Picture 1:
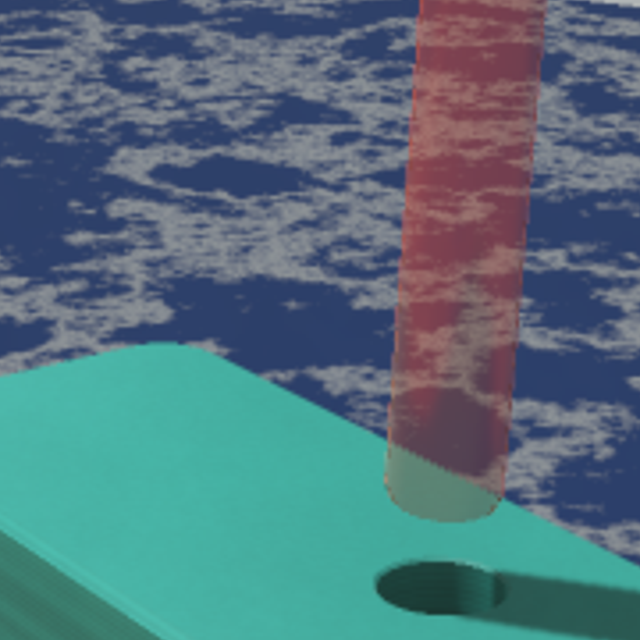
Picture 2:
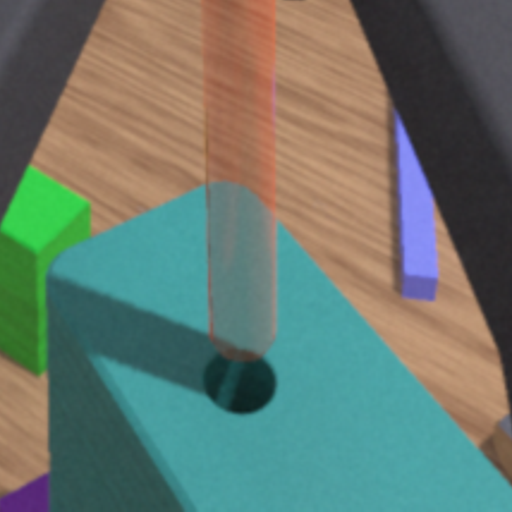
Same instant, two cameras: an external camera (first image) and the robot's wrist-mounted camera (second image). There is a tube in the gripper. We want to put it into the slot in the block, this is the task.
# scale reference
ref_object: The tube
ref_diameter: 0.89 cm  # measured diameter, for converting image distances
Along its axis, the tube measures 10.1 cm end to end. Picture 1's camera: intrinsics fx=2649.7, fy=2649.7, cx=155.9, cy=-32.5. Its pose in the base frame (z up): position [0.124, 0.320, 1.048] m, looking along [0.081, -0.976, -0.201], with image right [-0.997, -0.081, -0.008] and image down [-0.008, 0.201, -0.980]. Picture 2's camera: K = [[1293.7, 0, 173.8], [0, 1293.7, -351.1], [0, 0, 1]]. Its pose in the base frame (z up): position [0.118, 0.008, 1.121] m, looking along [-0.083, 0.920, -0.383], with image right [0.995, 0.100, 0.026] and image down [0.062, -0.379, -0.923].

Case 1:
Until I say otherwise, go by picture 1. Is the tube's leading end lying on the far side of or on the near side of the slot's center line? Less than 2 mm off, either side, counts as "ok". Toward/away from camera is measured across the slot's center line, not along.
ok
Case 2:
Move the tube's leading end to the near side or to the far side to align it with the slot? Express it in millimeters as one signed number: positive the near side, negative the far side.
-0.7
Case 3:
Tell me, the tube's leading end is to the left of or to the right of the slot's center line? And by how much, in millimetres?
0.0 mm
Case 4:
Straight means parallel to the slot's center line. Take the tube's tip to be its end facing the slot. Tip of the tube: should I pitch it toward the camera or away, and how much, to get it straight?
Toward, 2.8°
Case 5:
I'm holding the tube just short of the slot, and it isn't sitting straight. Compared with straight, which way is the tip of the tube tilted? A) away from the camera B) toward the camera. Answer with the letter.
A
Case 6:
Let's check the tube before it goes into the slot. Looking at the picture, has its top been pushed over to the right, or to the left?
Right
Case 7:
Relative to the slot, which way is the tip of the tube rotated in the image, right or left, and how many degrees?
Left, 3.4 degrees
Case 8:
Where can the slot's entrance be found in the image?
(441, 585)
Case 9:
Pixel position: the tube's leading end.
(443, 498)
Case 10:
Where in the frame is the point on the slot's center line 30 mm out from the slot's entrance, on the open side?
(447, 202)
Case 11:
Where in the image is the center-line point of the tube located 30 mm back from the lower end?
(473, 115)
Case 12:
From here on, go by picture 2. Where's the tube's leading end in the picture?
(242, 336)
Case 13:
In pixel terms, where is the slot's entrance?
(239, 379)
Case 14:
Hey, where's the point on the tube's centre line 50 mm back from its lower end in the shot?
(238, 18)
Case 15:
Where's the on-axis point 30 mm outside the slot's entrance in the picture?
(250, 211)
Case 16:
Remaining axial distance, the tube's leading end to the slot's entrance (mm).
7.3 mm
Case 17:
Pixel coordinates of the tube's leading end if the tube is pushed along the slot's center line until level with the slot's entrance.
(239, 374)
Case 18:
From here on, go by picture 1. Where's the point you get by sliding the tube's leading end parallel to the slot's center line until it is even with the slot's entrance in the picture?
(441, 589)
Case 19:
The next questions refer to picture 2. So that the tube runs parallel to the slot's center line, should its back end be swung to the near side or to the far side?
Near side
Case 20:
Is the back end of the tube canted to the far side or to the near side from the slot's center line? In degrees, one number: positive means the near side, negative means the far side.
-2.9
